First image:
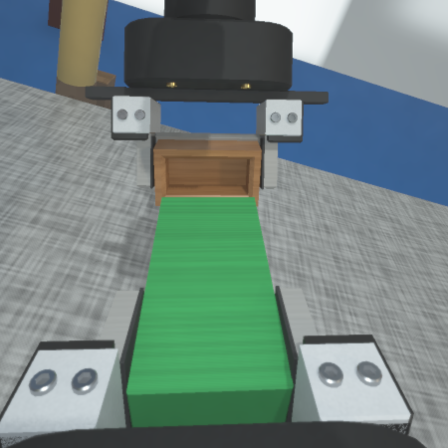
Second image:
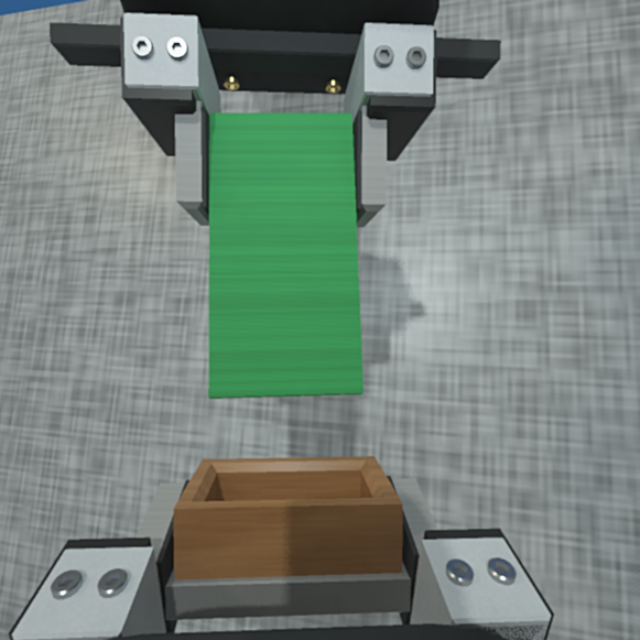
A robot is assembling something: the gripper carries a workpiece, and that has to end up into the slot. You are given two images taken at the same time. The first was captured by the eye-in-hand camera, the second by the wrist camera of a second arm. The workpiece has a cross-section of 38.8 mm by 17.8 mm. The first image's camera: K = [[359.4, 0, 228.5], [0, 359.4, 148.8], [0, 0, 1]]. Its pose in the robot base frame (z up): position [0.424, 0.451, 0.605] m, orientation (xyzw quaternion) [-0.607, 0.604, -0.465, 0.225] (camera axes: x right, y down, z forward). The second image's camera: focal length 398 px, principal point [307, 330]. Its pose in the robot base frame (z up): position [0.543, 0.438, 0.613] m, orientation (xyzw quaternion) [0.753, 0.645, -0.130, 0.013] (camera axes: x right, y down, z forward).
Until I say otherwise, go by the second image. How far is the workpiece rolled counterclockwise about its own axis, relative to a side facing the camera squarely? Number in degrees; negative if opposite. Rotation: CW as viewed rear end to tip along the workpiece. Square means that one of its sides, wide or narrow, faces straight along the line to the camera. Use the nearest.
-1

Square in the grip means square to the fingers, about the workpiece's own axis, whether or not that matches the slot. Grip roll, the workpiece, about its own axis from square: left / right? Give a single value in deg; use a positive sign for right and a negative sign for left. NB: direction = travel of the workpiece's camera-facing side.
-1

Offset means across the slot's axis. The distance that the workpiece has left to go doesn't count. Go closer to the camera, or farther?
Closer.

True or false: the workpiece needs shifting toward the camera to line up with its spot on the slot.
True

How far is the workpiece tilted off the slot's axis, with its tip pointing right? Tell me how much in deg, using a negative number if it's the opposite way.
1

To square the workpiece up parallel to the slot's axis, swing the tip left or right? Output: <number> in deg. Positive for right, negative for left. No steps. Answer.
-1

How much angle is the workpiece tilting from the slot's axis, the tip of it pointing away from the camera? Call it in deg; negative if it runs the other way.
-10

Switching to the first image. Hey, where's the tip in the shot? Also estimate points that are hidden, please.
[208, 213]

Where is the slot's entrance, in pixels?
[207, 179]

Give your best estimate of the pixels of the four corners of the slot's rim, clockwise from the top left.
[164, 159], [250, 160], [248, 197], [165, 196]

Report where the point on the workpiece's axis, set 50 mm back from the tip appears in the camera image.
[209, 315]

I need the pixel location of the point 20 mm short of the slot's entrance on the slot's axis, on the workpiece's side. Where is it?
[207, 197]

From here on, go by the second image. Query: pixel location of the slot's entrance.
[289, 478]

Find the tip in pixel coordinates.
[287, 395]

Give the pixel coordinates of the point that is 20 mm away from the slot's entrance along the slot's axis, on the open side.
[289, 400]

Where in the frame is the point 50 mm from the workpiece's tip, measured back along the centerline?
[283, 219]

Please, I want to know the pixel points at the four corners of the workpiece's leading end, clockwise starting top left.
[210, 398], [222, 395], [351, 392], [361, 394]

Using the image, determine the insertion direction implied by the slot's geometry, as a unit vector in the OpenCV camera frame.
[0.00, 1.00, 0.05]

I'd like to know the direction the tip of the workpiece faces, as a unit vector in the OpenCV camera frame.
[0.03, 0.99, -0.12]

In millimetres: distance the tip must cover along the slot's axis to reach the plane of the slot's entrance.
19.8 mm

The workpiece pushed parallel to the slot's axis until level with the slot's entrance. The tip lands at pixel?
[287, 466]

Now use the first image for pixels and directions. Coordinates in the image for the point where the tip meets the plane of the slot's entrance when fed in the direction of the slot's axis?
[208, 193]
